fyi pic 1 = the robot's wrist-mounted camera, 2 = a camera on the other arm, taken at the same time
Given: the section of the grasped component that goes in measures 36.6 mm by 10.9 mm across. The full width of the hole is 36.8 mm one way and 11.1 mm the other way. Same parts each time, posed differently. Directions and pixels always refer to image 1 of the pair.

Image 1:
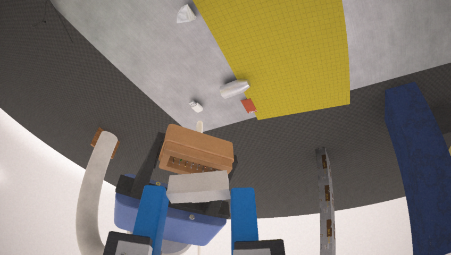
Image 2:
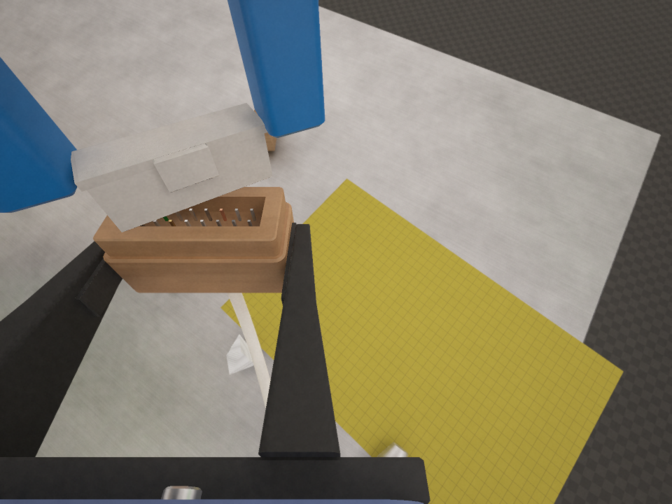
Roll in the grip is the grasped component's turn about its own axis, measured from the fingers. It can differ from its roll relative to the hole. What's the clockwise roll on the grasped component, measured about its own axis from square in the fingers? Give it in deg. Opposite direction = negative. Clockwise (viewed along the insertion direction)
-7

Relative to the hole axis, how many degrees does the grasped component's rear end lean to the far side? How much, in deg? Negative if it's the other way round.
0

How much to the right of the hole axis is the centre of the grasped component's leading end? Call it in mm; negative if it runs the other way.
3.1
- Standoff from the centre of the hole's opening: 6.9 mm

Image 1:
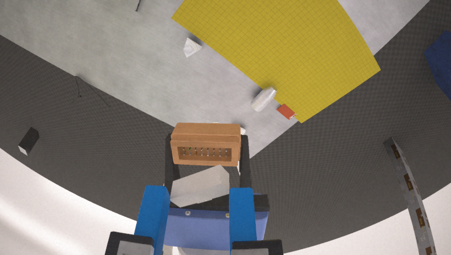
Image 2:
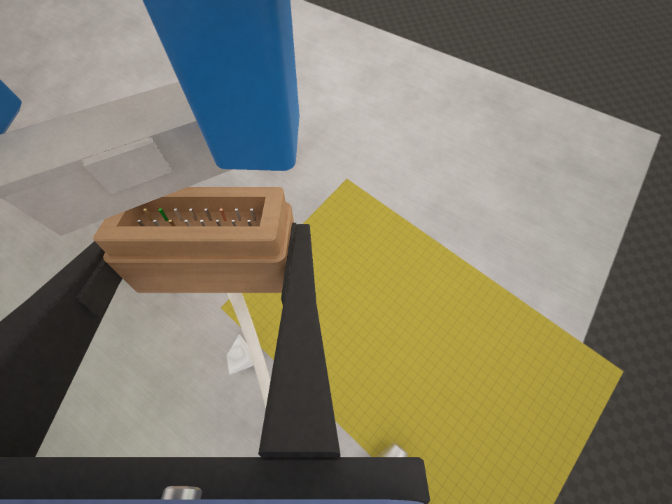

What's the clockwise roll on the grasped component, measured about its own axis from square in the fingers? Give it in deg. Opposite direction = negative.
-30

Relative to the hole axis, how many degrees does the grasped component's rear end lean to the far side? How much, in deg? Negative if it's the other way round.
11
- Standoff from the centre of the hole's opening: 16.0 mm

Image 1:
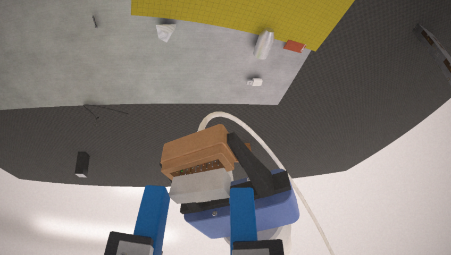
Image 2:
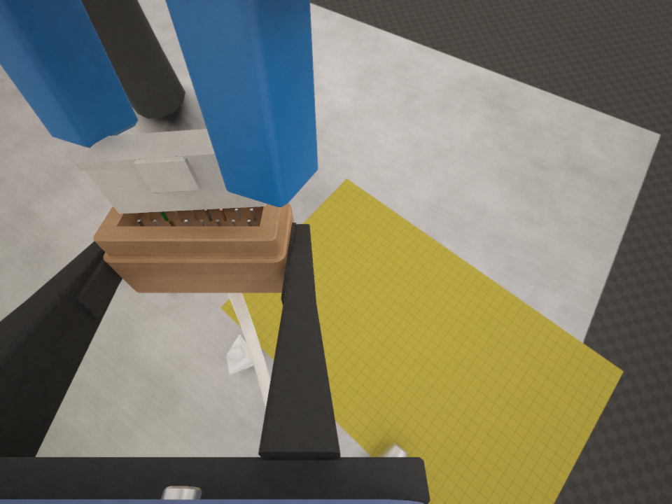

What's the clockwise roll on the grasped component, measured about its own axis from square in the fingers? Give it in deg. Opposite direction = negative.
-24

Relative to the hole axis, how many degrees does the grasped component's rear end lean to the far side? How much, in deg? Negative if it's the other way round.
-1

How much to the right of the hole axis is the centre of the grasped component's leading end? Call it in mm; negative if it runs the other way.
3.1
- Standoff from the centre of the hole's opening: 5.5 mm

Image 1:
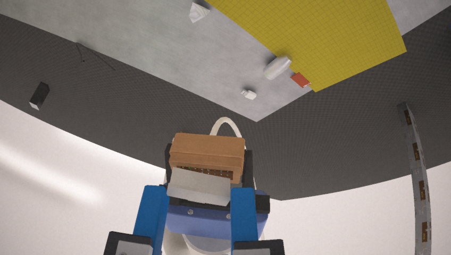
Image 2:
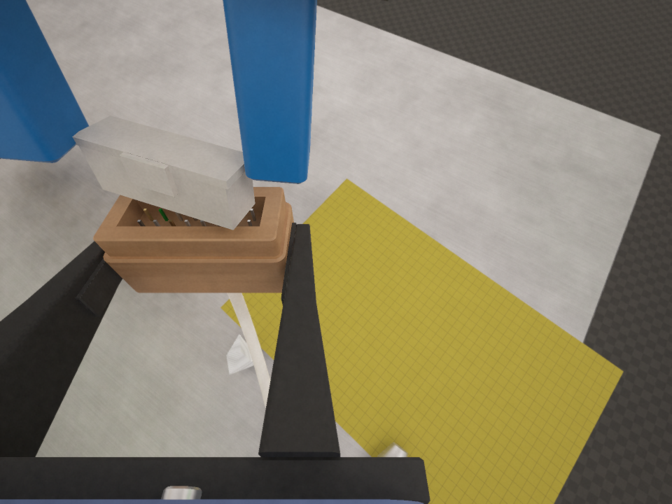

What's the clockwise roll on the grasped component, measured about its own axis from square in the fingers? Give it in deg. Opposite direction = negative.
18

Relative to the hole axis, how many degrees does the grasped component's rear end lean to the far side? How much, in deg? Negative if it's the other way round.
-6

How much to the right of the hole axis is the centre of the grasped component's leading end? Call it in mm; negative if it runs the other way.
-2.3
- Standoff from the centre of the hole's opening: 4.1 mm

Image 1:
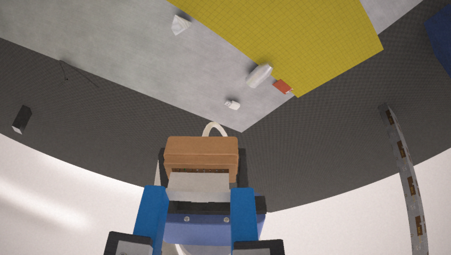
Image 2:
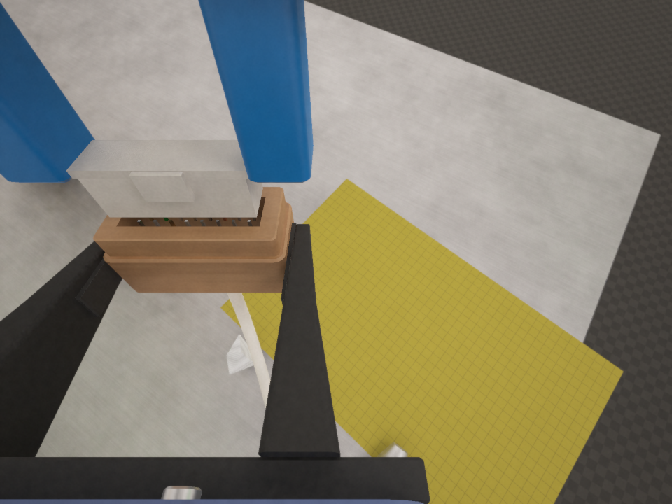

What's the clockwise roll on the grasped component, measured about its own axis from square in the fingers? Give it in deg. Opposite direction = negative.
0

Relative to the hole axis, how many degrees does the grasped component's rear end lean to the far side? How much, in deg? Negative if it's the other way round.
0

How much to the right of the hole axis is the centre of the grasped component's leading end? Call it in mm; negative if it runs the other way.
0.0
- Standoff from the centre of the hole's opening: 2.9 mm
